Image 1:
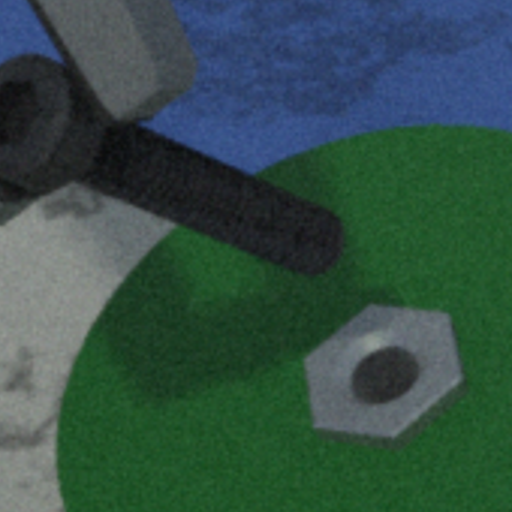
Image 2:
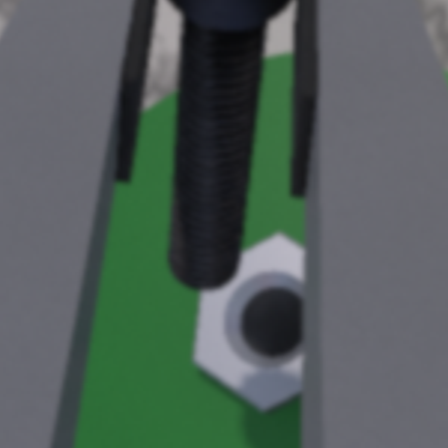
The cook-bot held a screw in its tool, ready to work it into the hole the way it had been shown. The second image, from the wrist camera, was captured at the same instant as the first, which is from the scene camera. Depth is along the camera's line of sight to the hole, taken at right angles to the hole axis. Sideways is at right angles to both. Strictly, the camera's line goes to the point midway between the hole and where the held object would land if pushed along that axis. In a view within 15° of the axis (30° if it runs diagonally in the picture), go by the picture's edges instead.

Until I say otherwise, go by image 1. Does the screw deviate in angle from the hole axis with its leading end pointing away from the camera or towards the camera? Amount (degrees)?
17° away
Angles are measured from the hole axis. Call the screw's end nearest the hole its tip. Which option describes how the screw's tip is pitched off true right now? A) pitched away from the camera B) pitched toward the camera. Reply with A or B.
A
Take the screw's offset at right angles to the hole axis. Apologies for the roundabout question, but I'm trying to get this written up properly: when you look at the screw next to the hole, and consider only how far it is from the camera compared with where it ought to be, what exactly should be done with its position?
Move it farther from the camera
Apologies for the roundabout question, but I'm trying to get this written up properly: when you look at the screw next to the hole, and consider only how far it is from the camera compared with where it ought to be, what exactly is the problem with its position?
It's too close to the camera
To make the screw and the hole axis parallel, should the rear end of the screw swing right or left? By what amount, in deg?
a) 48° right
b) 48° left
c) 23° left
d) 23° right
d
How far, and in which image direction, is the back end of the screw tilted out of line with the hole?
23° to the left
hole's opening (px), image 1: (380, 367)
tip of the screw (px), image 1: (317, 243)
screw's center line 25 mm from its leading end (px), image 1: (185, 186)
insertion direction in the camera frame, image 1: [0.30, 0.71, 0.63]
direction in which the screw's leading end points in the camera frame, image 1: [0.52, 0.31, 0.79]
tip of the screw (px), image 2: (204, 262)
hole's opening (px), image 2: (270, 319)
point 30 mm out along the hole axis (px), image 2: (182, 256)
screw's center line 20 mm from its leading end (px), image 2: (213, 151)
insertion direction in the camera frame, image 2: [0.32, 0.32, 0.89]
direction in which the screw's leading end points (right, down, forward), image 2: [-0.05, 0.61, 0.79]
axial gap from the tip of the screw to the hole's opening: 2.3 cm
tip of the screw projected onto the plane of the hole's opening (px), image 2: (270, 310)
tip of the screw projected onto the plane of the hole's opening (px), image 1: (382, 373)
